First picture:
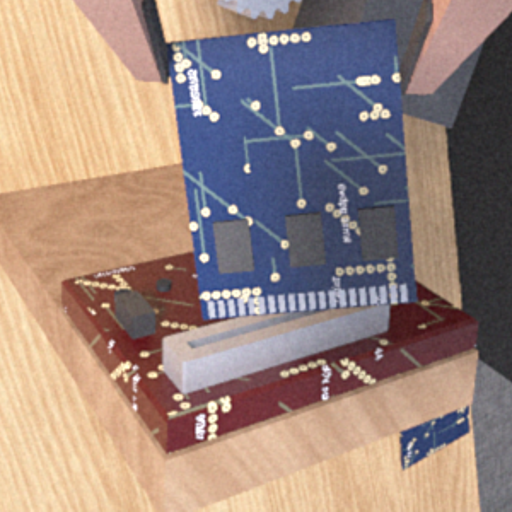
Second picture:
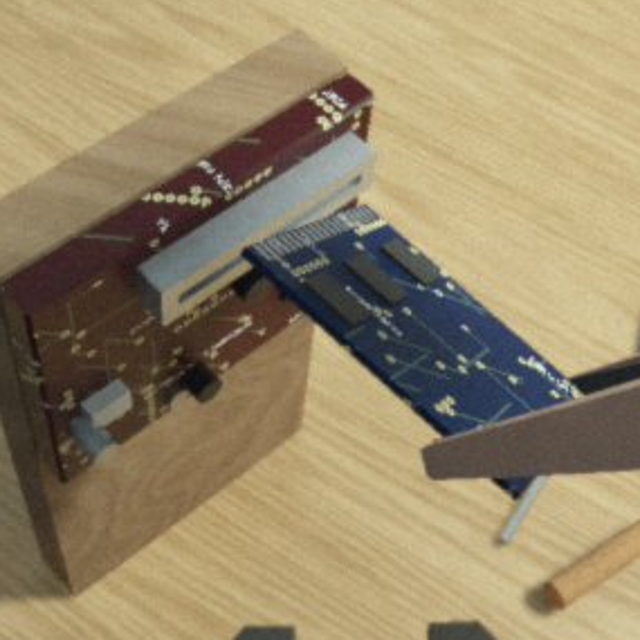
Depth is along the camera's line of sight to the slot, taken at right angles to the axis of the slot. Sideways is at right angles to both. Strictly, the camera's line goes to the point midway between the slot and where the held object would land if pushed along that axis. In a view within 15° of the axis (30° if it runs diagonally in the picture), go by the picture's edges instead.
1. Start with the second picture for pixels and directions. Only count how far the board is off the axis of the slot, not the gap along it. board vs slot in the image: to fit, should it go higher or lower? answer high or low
low
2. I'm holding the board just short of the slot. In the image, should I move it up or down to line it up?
down
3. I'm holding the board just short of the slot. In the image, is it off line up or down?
up
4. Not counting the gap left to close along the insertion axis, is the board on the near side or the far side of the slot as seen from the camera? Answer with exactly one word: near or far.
near
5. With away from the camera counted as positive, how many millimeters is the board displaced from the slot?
-8.5 mm
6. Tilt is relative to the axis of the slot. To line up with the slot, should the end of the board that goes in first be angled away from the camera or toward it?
away
